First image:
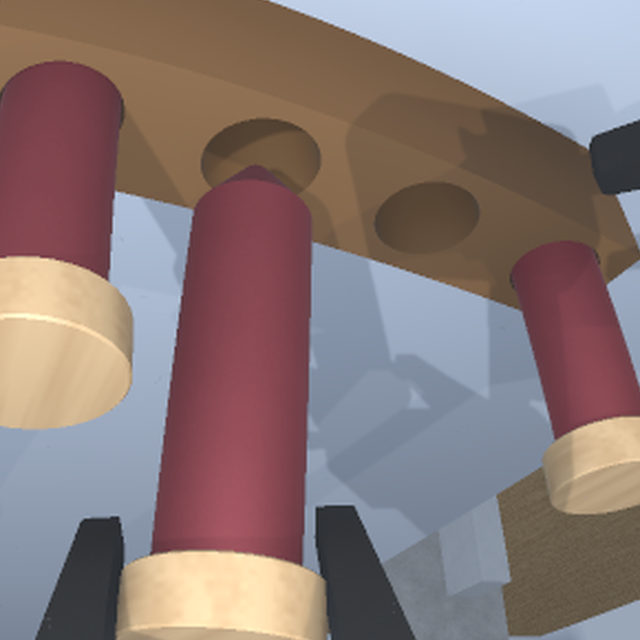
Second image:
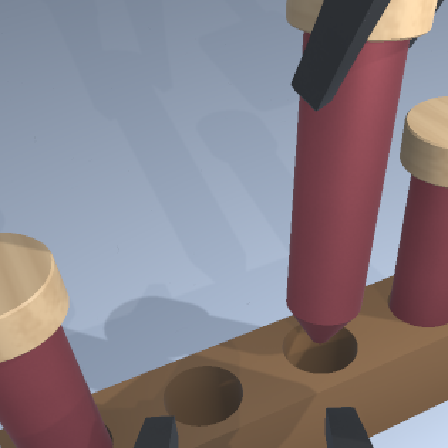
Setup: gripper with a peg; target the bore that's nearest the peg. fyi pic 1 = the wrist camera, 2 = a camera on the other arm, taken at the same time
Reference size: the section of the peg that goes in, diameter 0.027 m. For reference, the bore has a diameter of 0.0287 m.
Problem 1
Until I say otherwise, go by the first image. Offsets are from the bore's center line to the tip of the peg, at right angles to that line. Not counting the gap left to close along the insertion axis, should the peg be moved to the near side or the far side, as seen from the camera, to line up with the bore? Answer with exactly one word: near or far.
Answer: near
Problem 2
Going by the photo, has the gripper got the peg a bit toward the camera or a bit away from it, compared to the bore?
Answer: A bit away from the camera, 1.2 mm.
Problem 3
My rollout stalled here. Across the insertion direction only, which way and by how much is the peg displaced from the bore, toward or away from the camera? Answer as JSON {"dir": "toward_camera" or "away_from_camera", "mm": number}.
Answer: {"dir": "away_from_camera", "mm": 1.2}
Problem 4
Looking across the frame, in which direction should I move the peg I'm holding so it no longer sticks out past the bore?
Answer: To the right.
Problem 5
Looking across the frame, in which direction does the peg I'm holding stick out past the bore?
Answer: To the left.
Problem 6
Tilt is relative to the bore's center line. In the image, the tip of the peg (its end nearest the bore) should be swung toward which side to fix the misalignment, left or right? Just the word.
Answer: left
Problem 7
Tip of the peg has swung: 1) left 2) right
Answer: 2
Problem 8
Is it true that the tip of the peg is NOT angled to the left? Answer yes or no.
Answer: yes
